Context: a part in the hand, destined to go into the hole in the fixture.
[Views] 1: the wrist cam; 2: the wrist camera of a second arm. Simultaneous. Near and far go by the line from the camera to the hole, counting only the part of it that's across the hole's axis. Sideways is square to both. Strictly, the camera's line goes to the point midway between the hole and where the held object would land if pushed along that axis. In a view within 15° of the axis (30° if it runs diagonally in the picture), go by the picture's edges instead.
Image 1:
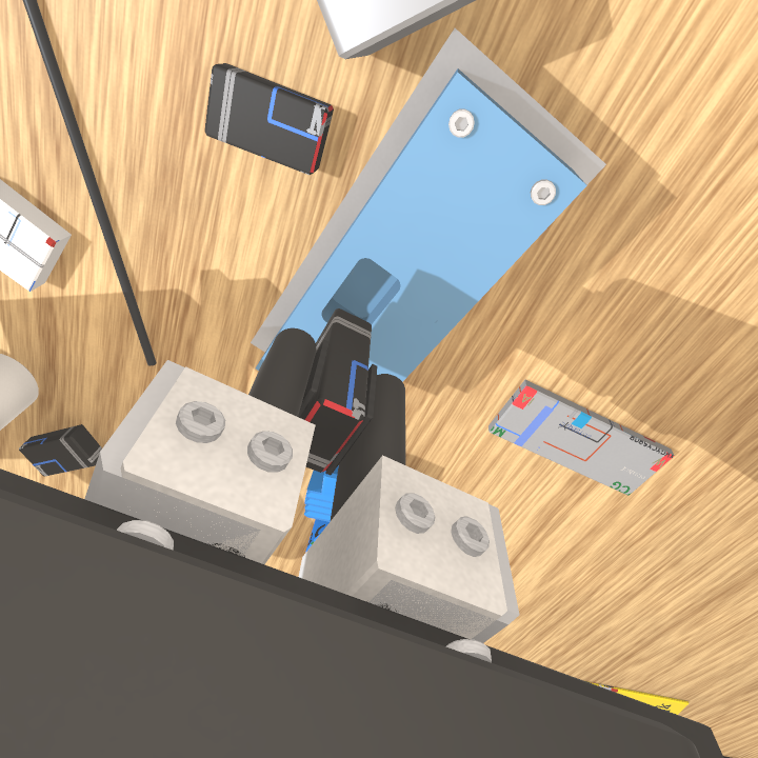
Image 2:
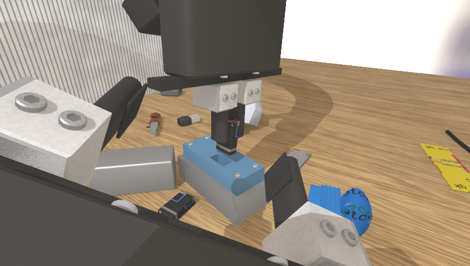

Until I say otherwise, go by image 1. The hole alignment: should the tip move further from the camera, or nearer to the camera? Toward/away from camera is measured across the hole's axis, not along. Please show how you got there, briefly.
Image 1: tip at (337, 342), hole at (359, 300)
Image 2: tip at (225, 151), hole at (221, 159)
Let g be the gap along the axis, d the offset away from image 1's camera, and s the offset to the right in image 1
s ≈ -1.1 mm
In image 1 it looks 9.7 mm out along the axis: 0.45 g + 0.89 d + 0.01 s = 9.7
In image 2 it looks 6.6 mm out along the axis: 0.84 g - 0.32 d + 0.43 s = 6.6
Solving: g = 10.5 mm, d = 5.6 mm
=> nearer

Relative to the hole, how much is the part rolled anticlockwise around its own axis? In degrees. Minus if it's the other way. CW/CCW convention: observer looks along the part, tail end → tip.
6

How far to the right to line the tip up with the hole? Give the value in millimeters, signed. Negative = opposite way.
1.1

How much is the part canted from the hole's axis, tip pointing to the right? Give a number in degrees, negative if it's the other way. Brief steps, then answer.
Tip at (337, 342)
20 mm back along its center line: (327, 406)
If it were straight, that would be at (315, 398)
The difference has a component of 13.8 px to the right
At about 5.69 px/mm, that's 13.8 / 5.69 = 2.4 mm
Its tail end leans asin(2.4 / 20) = 7° that way, so its tip points to the left
=> -7

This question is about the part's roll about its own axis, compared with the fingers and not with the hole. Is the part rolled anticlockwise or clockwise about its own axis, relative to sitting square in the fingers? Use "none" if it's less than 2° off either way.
none

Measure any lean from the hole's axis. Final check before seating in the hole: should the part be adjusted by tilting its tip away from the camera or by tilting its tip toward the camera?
It should be adjusted by tilting its tip 2° away from the camera.
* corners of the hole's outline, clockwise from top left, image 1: (363, 253), (404, 283), (356, 342), (318, 316)
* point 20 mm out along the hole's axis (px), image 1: (342, 346)
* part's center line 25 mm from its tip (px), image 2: (228, 122)
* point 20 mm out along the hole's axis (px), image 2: (220, 138)
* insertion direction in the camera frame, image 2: [-0.01, 0.90, 0.44]
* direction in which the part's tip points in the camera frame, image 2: [-0.11, 0.92, 0.37]
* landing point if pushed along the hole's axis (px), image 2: (225, 162)
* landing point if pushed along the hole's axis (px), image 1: (347, 319)

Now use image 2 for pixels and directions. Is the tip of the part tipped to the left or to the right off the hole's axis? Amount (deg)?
left, 6°

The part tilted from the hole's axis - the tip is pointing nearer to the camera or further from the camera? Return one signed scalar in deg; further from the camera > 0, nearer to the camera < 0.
-4

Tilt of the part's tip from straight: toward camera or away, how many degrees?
Toward, 4°
